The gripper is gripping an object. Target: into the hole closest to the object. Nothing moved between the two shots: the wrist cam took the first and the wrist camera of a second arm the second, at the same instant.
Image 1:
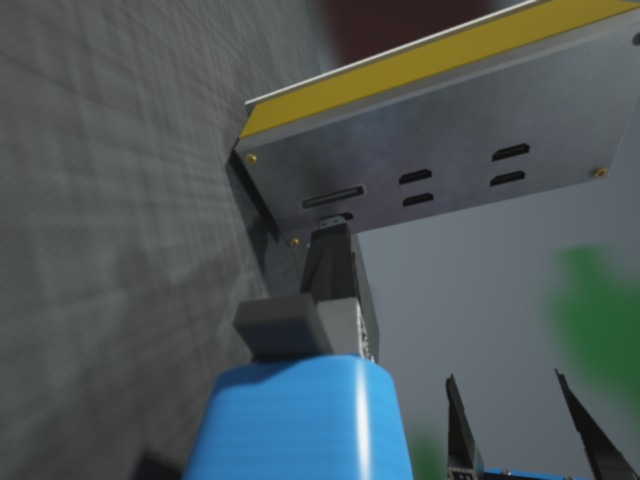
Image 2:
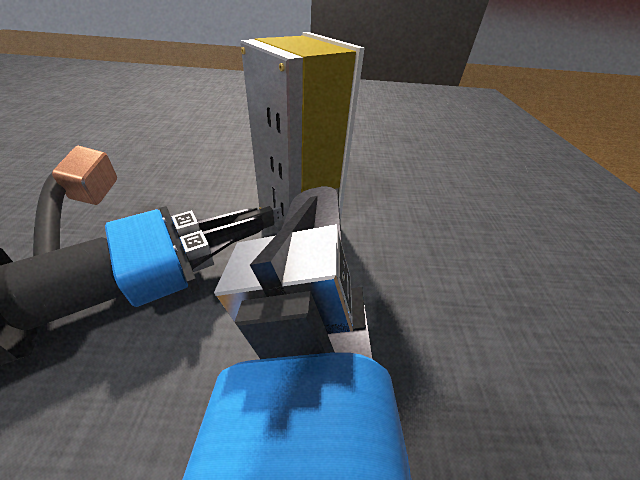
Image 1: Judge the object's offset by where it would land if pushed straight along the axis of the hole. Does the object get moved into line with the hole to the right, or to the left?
right
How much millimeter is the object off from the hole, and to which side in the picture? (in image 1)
3.9 mm to the left
